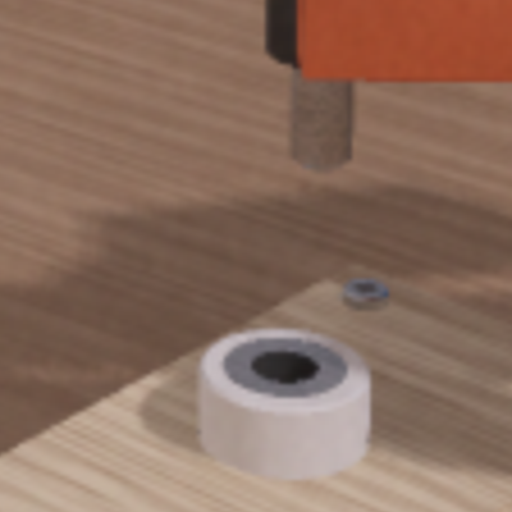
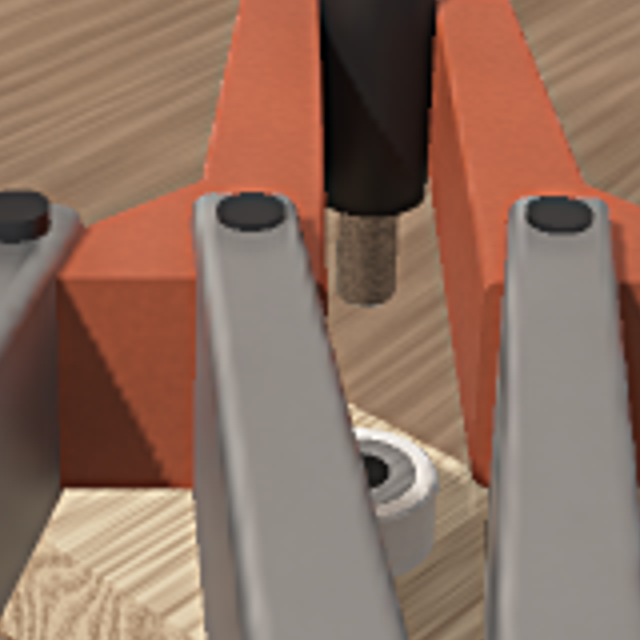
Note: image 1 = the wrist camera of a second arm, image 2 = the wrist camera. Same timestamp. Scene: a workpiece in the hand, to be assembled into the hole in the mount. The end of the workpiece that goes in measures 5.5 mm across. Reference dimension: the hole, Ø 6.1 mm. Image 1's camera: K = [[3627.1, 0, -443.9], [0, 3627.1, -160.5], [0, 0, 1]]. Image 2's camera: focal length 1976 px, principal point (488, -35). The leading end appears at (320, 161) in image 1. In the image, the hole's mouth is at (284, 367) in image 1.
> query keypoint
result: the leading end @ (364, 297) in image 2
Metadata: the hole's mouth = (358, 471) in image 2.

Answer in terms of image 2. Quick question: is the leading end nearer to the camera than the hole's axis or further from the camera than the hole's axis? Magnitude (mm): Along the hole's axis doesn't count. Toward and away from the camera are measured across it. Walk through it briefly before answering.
Image 2: leading end at (364, 297), hole at (358, 471)
Image 1: leading end at (320, 161), hole at (284, 367)
Let g be the gap along the axis, d the offset away from image 2's camera, and s the offset to the right in image 2
s ≈ -0.1 mm
In image 2 it looks 15.5 mm out along the axis: 0.82 g + 0.58 d = 15.5
In image 1 it looks 2.6 mm across the axis (right is positive): -1.0 d - 0.06 s = 2.6
Solving: g = 20.7 mm, d = -2.6 mm
Answer: nearer, 2.6 mm
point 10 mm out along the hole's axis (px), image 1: (287, 269)
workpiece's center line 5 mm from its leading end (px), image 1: (322, 110)
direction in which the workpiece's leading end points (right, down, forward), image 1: [0.05, 0.94, 0.35]
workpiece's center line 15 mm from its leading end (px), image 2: (371, 150)
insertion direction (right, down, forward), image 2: [-0.06, 0.93, 0.35]
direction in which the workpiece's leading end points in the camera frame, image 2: [-0.06, 0.93, 0.35]
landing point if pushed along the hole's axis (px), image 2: (356, 488)
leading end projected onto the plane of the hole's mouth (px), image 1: (314, 368)
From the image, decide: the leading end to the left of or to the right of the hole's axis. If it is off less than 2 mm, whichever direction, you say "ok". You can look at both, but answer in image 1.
right
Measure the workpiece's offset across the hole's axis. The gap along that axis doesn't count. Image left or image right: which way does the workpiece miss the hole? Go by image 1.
Image right
